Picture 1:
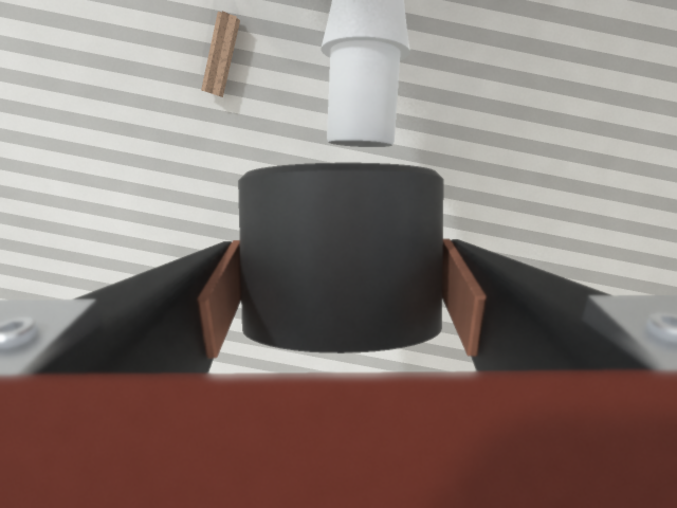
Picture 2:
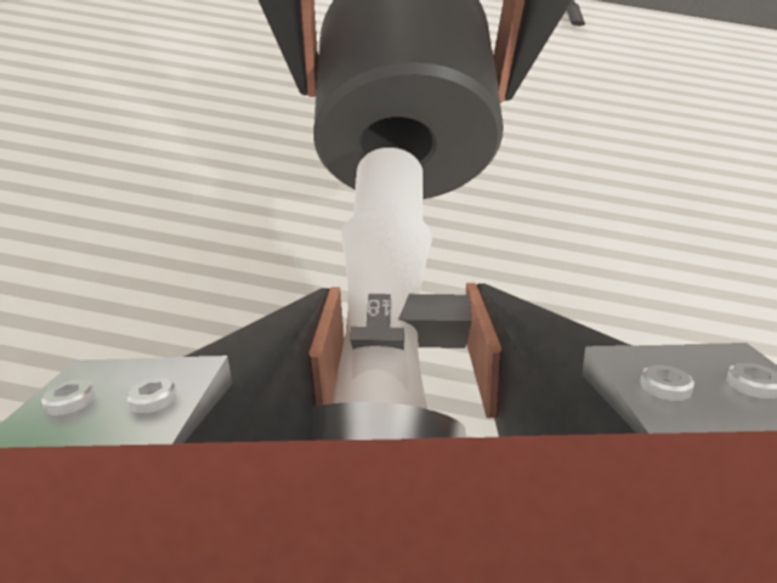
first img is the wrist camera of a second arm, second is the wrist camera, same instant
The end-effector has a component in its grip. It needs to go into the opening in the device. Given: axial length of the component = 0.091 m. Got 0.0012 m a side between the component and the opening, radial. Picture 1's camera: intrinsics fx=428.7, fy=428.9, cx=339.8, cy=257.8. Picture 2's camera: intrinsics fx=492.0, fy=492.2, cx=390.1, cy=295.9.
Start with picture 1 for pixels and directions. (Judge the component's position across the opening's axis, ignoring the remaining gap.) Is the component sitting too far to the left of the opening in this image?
No
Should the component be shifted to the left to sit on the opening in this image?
Yes
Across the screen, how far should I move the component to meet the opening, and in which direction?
1.9 mm to the left
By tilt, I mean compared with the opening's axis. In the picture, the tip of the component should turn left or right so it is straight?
right
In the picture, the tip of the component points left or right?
left
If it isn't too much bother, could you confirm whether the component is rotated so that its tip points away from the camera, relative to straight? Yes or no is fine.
Yes
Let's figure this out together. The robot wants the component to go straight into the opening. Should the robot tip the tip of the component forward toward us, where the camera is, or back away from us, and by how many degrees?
Forward toward us, 4 degrees.
